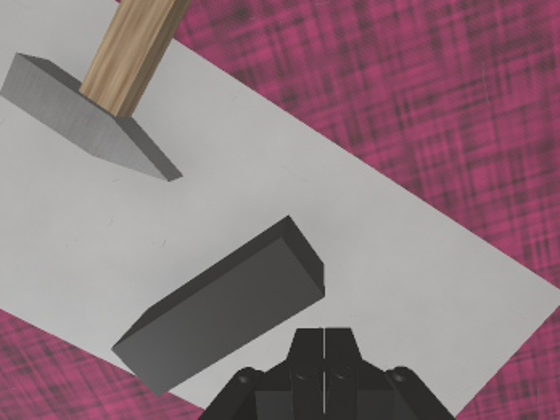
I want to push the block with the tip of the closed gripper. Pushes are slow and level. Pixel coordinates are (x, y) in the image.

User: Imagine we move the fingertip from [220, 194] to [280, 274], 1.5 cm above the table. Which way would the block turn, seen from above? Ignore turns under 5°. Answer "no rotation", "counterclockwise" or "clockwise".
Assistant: clockwise
